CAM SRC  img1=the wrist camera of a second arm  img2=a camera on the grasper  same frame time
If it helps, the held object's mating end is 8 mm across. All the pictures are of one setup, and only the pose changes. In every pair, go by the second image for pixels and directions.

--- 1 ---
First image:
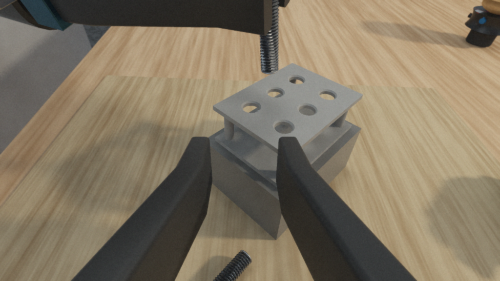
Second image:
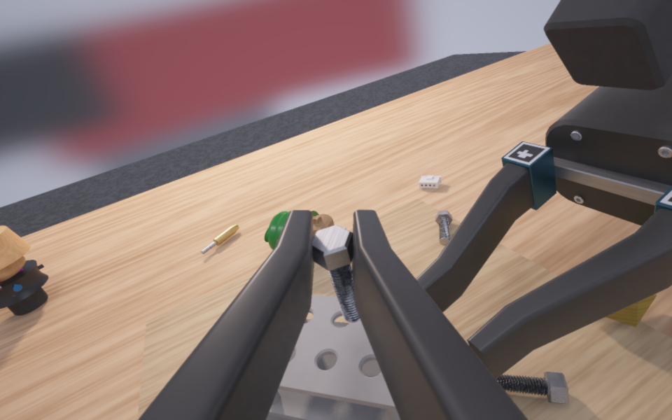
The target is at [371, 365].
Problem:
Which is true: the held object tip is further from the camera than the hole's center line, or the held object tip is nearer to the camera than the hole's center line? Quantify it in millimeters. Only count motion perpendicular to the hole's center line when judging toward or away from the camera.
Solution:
7.3 mm further
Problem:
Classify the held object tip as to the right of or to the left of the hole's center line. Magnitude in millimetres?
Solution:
1.3 mm left
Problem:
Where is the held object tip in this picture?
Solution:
[353, 314]
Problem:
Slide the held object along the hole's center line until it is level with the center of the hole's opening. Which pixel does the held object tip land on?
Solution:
[363, 350]

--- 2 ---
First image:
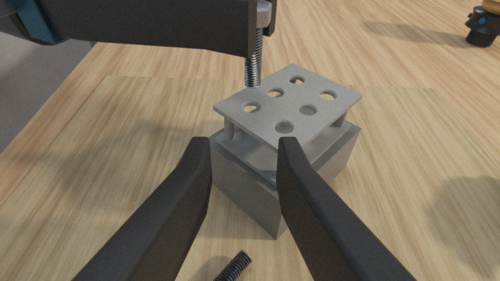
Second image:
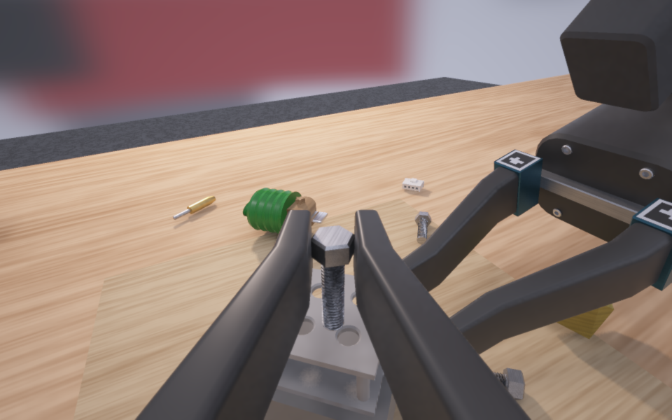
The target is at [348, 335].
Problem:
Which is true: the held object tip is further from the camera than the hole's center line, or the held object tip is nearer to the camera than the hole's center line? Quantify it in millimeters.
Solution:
2.1 mm nearer
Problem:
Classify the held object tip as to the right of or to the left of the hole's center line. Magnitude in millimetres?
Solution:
5.4 mm left
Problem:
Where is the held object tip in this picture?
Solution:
[333, 322]
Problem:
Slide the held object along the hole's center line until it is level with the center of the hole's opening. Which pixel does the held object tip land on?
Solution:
[334, 340]

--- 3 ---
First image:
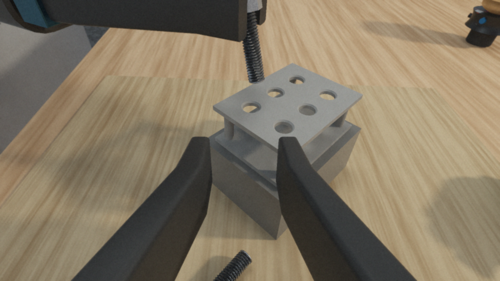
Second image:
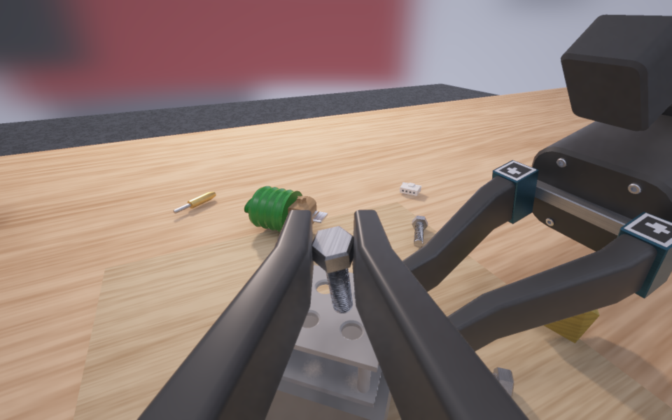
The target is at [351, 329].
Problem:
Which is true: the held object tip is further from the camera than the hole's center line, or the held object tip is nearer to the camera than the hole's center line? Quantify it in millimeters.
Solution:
0.4 mm further
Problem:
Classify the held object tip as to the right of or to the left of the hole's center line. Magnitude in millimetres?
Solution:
3.8 mm left
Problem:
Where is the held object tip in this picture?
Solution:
[342, 304]
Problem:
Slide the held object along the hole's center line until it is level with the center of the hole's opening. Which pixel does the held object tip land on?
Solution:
[342, 328]

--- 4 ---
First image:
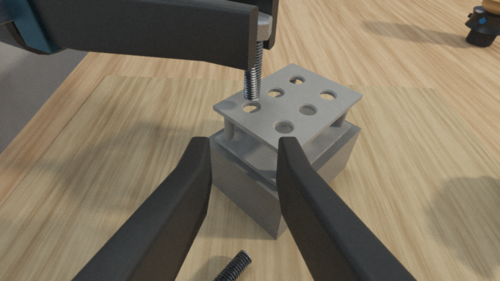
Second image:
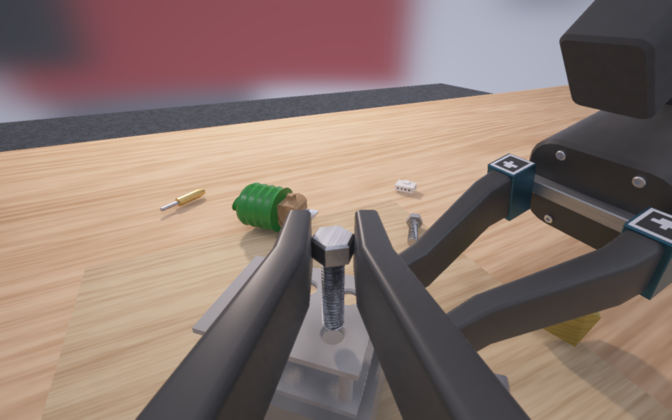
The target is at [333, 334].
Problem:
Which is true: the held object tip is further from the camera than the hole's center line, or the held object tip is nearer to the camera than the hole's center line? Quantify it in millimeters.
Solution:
0.0 mm
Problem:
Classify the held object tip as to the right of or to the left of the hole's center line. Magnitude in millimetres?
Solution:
0.0 mm
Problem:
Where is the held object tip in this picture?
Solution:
[333, 322]
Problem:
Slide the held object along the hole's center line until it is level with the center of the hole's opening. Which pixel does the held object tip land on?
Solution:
[333, 334]

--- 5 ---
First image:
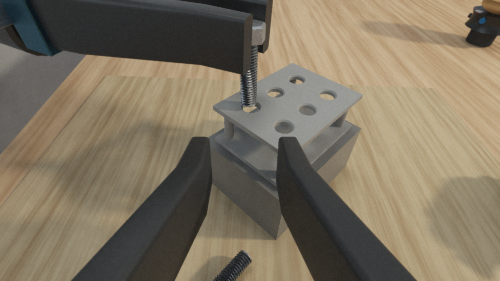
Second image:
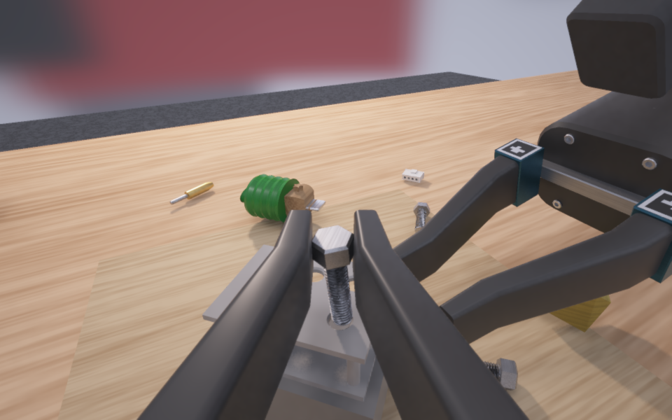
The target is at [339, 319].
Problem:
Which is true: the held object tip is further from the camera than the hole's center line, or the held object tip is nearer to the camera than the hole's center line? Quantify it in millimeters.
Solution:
1.2 mm nearer
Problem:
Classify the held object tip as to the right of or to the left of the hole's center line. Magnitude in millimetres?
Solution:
0.9 mm right
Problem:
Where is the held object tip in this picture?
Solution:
[342, 317]
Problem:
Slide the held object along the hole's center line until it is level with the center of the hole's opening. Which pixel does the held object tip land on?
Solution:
[342, 321]

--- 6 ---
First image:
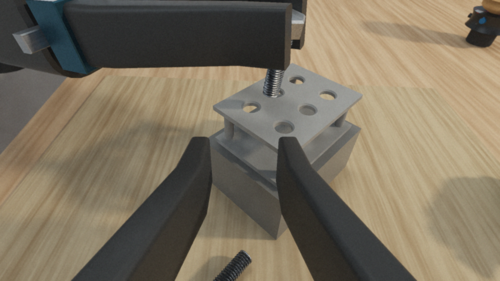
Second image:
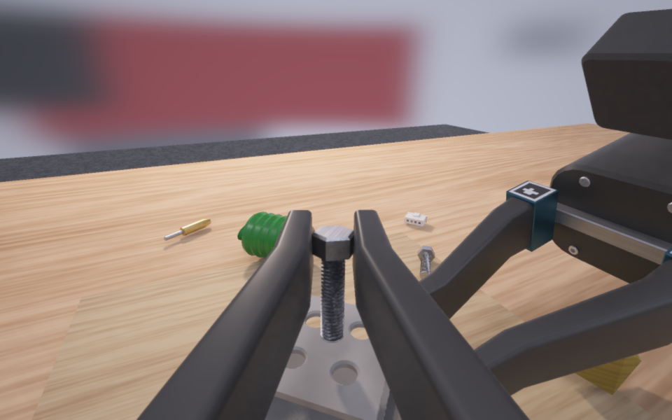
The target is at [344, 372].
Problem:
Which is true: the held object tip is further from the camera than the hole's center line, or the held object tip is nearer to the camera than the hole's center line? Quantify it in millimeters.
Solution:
7.7 mm further
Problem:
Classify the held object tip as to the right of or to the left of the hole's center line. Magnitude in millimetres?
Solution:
4.4 mm left
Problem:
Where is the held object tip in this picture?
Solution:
[332, 335]
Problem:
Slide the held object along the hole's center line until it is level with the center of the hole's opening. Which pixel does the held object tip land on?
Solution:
[332, 353]
